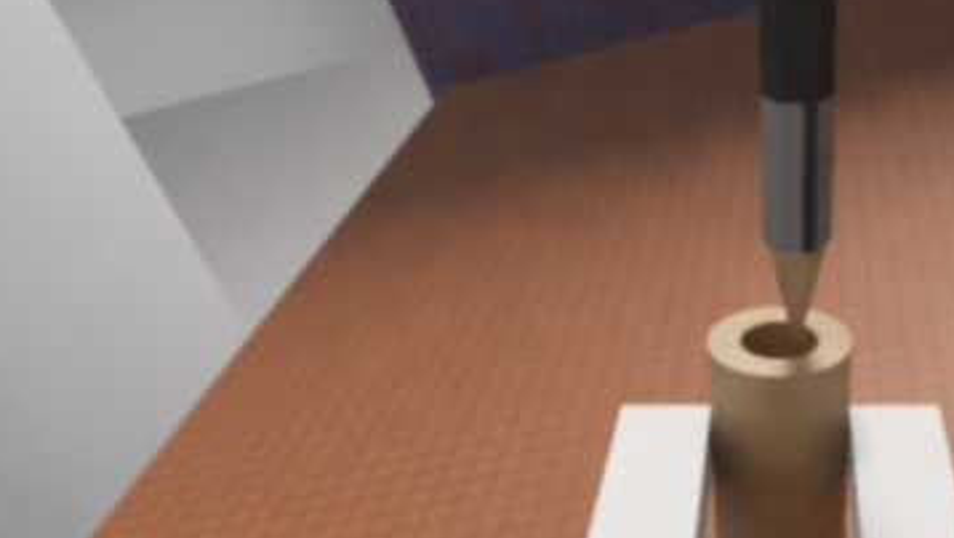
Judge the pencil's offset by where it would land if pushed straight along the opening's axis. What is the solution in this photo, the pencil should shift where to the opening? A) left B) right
A
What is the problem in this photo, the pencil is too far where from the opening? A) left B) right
B
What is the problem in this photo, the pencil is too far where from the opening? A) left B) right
B
